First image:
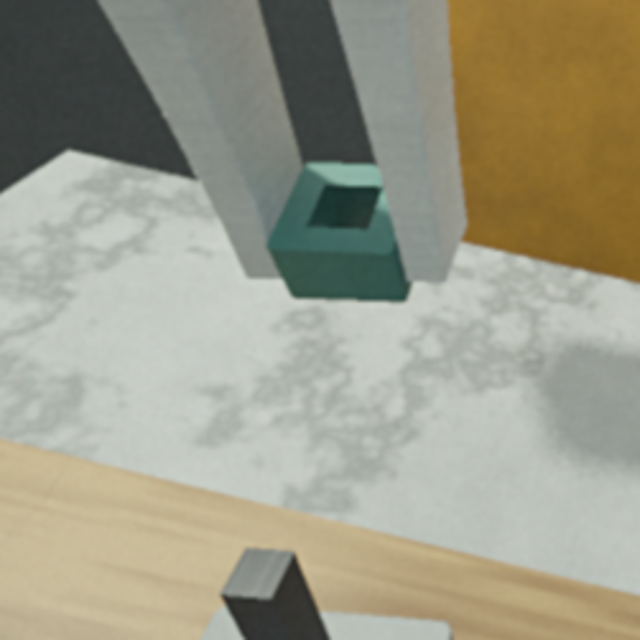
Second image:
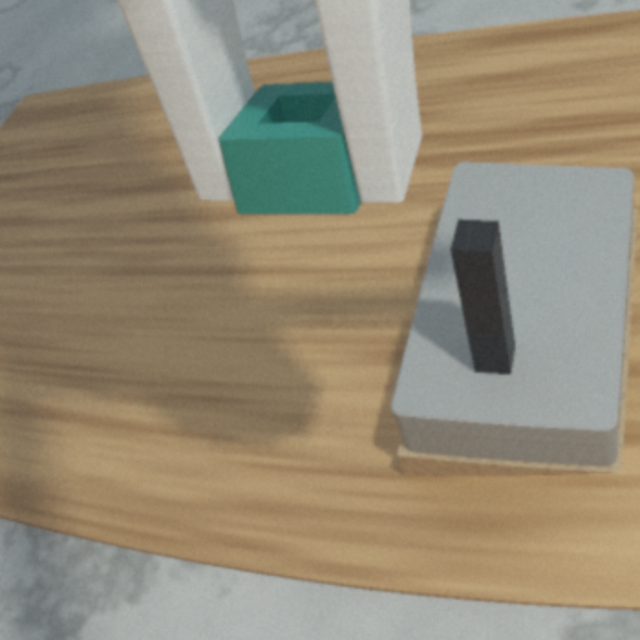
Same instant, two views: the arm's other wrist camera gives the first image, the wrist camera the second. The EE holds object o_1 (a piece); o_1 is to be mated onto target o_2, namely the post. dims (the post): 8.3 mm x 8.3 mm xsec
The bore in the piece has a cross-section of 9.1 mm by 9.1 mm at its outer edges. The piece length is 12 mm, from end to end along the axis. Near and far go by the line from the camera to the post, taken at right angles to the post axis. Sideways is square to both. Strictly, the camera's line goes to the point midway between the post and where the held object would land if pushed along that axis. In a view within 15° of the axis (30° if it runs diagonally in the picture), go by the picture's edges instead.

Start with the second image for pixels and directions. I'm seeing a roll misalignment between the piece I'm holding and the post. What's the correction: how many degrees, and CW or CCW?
3.1° CW

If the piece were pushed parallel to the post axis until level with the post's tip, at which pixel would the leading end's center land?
[368, 354]

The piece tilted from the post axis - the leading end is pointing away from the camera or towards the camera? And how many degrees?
Towards, 13.0 degrees

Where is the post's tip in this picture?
[474, 234]

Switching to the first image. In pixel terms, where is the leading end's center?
[364, 257]

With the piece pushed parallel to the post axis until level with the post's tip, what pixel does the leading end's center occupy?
[407, 432]

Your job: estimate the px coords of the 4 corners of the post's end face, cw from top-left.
[245, 546], [294, 550], [270, 598], [218, 594]

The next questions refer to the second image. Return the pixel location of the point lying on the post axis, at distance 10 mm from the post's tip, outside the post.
[469, 197]

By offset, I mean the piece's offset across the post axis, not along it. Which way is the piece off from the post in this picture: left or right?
left

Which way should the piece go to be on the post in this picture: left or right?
right

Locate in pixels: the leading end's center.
[313, 182]

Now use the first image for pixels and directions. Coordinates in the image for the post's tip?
[257, 571]

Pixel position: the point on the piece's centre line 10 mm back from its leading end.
[348, 214]

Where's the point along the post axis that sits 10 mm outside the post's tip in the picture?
[239, 533]

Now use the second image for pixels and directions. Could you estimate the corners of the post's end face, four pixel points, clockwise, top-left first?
[457, 218], [499, 220], [492, 251], [450, 249]

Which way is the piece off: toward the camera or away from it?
Toward the camera, 22.7 mm.

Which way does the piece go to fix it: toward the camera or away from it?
Away from the camera, 22.7 mm.

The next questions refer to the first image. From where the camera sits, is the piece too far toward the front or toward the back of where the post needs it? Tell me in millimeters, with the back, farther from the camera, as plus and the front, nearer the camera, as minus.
+16.1 mm

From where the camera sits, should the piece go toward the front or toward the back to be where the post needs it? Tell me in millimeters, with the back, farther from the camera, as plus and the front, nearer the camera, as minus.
-16.1 mm

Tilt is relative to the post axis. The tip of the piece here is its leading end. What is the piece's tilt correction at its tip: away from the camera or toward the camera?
The tip needs 12.0° toward the camera.
